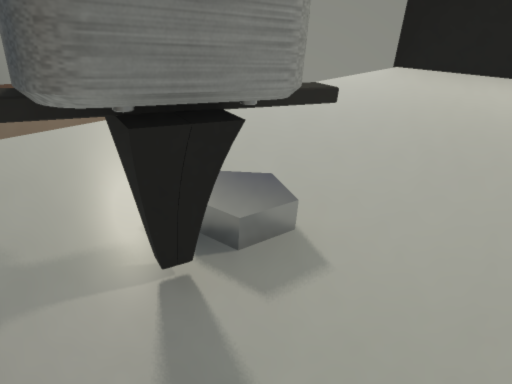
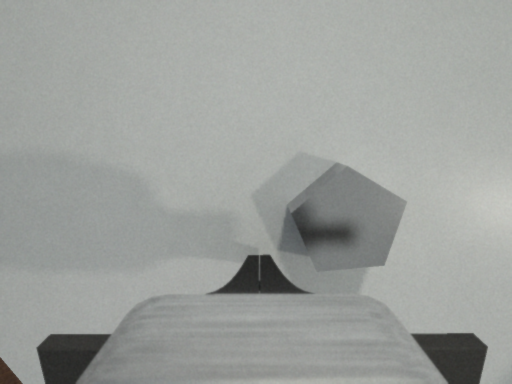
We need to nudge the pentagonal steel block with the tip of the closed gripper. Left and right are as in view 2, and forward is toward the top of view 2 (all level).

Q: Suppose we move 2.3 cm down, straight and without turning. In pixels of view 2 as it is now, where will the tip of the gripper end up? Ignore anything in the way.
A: (259, 243)

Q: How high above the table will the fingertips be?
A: -1.9 cm

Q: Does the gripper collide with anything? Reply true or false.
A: true

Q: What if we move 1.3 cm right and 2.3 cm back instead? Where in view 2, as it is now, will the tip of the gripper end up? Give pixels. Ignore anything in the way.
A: (282, 298)

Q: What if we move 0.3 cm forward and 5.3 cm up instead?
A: (260, 332)

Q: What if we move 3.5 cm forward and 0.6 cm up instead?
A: (259, 200)
